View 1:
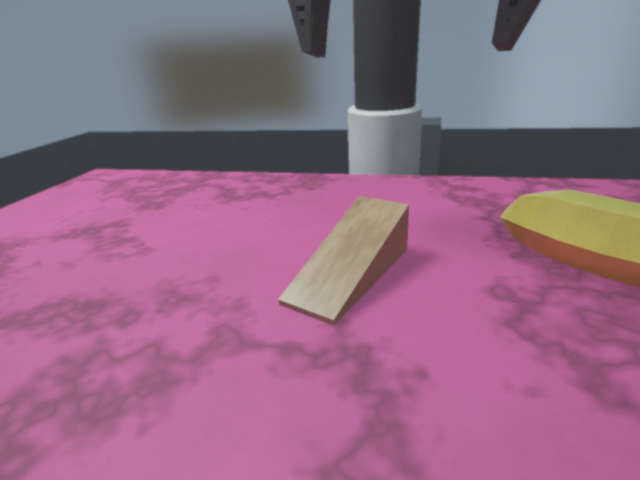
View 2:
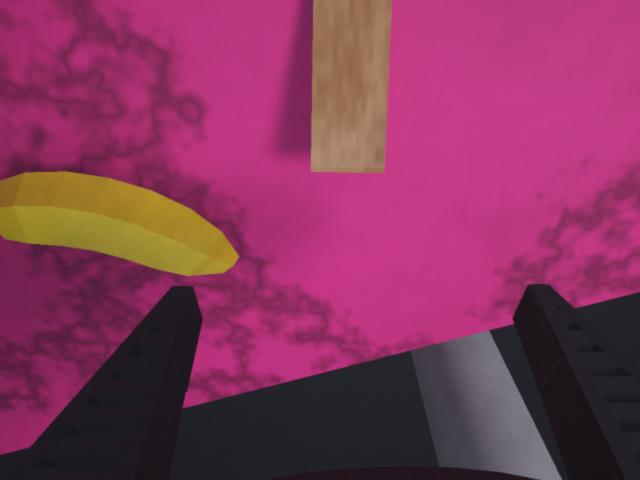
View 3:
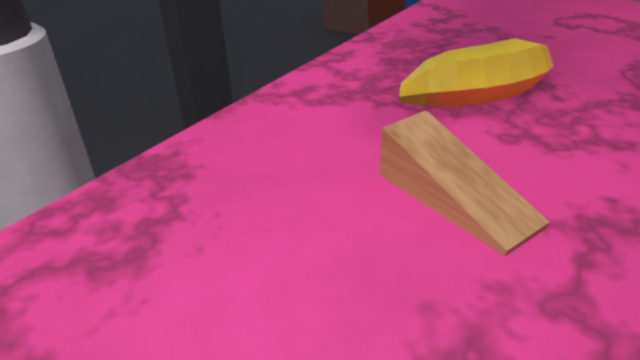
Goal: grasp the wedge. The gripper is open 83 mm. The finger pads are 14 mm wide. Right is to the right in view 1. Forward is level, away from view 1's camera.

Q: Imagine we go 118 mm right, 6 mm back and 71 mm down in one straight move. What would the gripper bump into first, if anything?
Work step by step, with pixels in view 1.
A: Path of the gripper's tip: (396, 51) to (629, 192)
Height above the table: 92 mm to 21 mm
Nothing is in the way.
Answer: Nothing
